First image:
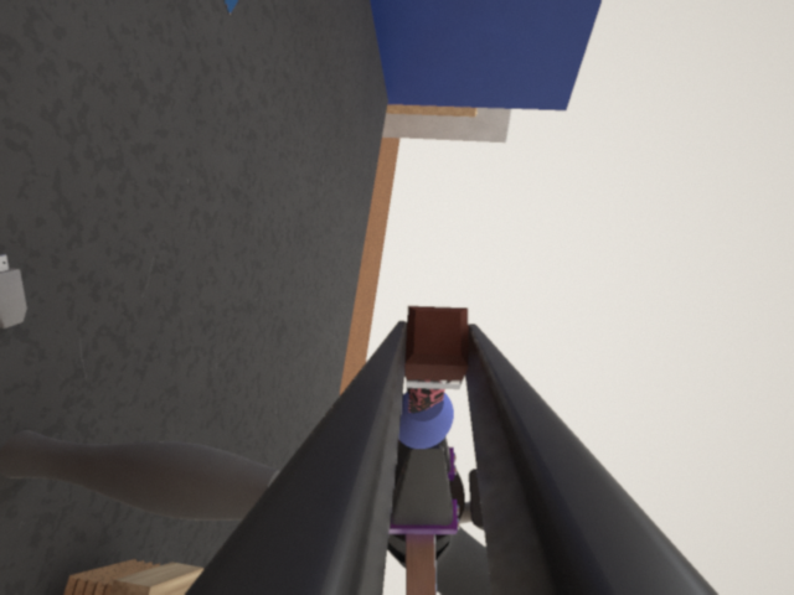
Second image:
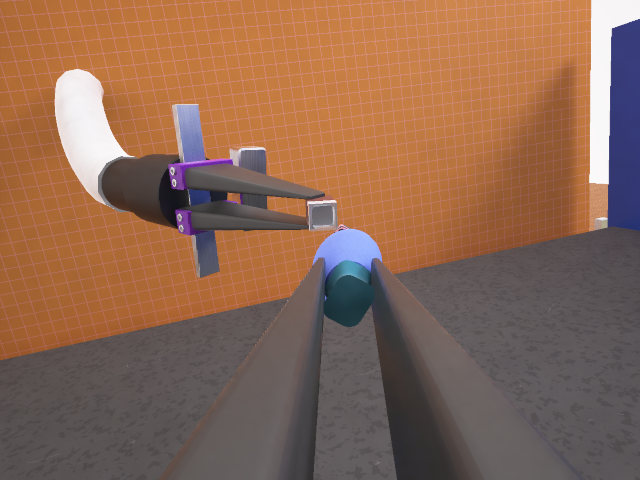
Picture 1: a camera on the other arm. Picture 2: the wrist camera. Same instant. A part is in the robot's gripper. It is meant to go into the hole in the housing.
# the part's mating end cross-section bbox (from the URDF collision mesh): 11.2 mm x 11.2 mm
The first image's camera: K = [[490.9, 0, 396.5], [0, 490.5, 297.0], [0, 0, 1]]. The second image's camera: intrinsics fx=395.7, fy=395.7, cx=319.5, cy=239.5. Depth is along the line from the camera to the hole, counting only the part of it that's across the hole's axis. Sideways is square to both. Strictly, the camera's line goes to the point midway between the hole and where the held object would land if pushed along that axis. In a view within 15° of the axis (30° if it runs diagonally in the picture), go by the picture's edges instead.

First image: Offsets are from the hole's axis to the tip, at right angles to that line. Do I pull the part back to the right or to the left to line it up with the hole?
right

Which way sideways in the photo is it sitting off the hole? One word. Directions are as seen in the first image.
left

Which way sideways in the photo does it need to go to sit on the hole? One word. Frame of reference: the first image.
right

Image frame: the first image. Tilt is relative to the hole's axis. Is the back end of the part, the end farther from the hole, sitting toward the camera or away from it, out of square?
Toward the camera

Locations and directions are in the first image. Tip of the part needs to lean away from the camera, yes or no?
No

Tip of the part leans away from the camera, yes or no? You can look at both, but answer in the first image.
Yes

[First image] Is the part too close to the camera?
No.
